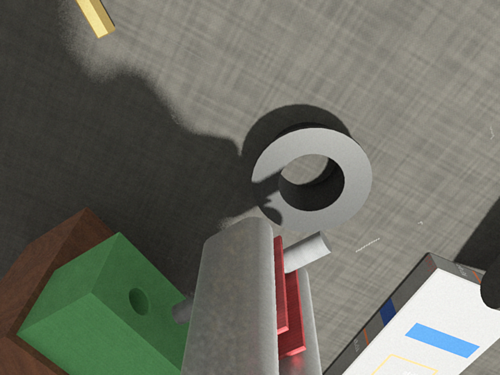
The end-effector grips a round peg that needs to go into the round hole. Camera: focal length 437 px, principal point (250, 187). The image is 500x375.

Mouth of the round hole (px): (140, 300)
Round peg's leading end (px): (178, 314)
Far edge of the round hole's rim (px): (148, 297)
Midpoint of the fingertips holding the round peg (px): (256, 260)
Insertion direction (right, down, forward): [-0.83, 0.48, 0.30]
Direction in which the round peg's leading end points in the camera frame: [-0.83, 0.48, 0.30]
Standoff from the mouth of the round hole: 6.1 mm
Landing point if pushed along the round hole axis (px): (163, 322)
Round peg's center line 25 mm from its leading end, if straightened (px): (243, 282)
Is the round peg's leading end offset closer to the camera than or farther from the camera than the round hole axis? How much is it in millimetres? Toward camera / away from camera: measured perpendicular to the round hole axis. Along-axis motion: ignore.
6.4 mm farther
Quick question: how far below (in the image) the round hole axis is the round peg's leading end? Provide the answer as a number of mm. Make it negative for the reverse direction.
9.3
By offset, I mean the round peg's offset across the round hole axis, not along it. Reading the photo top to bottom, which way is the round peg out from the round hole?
Toward the bottom
